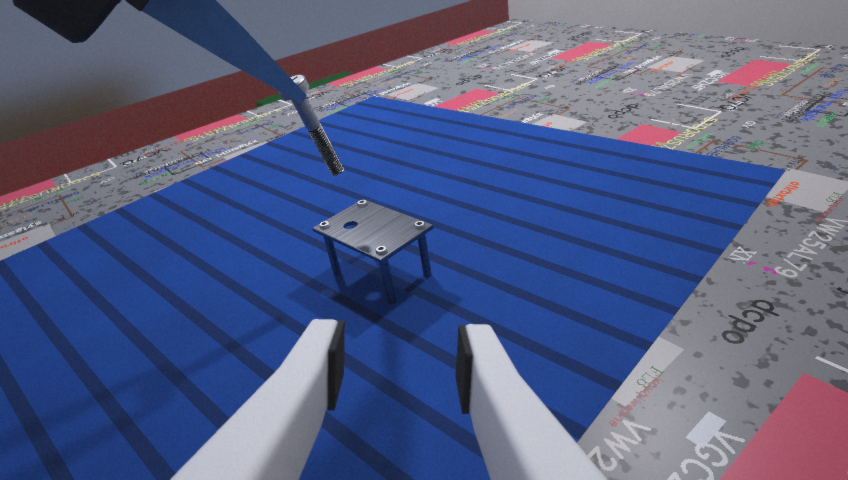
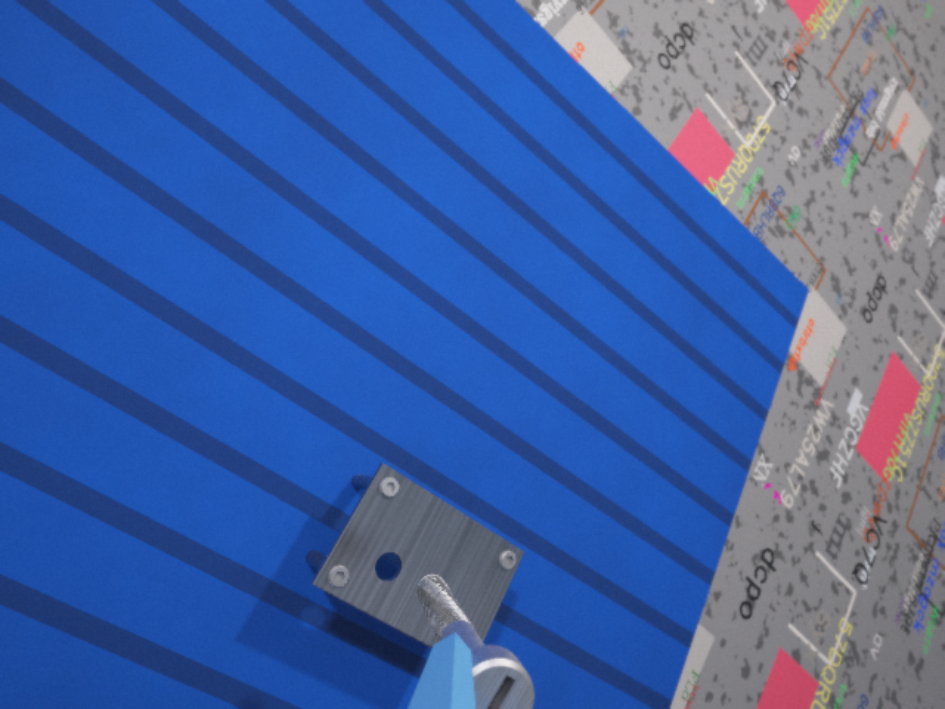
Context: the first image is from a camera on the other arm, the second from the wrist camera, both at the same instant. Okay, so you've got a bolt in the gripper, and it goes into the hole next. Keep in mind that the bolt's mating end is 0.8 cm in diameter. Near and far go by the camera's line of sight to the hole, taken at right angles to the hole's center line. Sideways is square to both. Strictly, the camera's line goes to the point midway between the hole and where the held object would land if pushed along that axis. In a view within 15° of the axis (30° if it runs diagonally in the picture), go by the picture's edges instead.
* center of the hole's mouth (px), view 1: (350, 225)
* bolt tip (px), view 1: (337, 171)
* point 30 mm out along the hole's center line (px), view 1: (339, 179)
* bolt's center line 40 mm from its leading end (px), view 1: (304, 109)
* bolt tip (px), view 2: (430, 588)
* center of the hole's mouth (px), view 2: (388, 566)
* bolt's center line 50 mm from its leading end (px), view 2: (486, 687)
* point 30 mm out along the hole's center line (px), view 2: (425, 585)
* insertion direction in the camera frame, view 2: [-0.45, 0.13, 0.88]
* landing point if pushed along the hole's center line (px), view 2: (387, 565)
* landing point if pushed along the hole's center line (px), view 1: (350, 224)
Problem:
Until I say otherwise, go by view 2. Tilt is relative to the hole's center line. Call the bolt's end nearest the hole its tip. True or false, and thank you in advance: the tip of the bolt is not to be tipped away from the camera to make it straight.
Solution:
True
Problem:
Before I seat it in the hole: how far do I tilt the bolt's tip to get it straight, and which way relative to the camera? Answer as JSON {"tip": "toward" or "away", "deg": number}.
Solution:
{"tip": "toward", "deg": 5.4}
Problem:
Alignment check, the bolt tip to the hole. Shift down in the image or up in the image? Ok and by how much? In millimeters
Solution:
0 mm
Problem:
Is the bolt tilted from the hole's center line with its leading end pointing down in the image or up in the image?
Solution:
up
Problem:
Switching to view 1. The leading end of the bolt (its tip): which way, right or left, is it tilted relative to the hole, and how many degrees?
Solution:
Right, 13.2°
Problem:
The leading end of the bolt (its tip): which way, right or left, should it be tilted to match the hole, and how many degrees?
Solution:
Left, 13.2°
